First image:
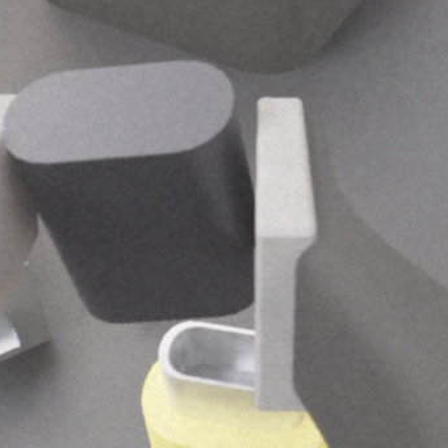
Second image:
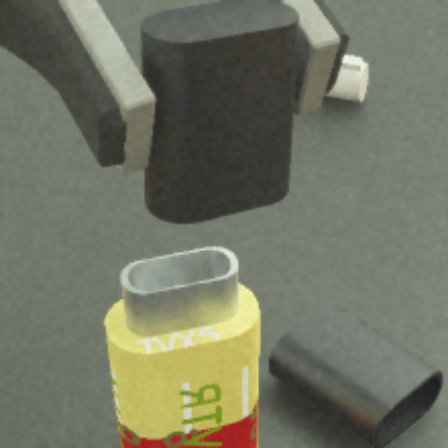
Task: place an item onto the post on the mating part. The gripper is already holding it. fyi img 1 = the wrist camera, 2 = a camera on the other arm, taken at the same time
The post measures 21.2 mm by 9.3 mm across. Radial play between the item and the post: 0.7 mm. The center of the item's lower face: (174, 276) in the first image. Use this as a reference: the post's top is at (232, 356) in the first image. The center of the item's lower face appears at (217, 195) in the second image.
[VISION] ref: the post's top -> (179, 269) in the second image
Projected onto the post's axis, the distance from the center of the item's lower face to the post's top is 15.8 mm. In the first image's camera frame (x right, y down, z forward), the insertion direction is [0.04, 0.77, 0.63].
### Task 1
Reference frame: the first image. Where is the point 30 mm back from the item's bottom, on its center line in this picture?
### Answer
(123, 127)

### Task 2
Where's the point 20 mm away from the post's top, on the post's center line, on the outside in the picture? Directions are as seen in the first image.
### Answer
(222, 269)

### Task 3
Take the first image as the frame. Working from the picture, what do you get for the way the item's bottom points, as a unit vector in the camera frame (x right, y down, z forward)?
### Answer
[0.12, 0.71, 0.69]

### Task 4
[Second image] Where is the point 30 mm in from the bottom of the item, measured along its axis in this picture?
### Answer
(220, 35)

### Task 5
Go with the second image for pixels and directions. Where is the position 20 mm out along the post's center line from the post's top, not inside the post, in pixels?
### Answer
(174, 180)

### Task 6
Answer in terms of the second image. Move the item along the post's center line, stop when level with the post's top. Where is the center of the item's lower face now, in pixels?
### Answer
(219, 265)

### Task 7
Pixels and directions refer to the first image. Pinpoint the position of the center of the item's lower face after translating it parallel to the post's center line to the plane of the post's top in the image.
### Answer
(185, 343)

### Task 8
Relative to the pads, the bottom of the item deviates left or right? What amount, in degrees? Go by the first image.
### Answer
right, 8 degrees

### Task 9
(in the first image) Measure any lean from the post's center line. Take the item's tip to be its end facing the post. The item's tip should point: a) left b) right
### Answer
a

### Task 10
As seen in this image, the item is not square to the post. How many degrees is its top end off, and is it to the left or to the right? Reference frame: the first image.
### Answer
5 degrees, to the left

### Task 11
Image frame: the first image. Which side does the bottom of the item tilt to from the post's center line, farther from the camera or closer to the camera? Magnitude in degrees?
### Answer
farther, 4 degrees

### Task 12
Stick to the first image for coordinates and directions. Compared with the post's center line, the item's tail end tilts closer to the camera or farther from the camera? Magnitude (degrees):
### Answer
closer, 4 degrees

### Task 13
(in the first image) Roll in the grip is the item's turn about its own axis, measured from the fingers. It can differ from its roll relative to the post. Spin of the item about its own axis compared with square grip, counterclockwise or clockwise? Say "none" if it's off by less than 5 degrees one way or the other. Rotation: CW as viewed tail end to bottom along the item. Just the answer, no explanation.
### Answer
none

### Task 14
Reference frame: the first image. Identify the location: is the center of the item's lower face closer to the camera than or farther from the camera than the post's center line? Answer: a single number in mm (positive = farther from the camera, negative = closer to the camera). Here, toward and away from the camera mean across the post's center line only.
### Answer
+3.4

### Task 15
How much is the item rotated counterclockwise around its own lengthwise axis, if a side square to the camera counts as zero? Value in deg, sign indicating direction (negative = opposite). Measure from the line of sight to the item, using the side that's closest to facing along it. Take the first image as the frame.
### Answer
-20

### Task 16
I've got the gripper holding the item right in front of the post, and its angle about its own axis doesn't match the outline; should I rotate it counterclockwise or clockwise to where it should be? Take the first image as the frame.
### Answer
Rotate it 12° clockwise.
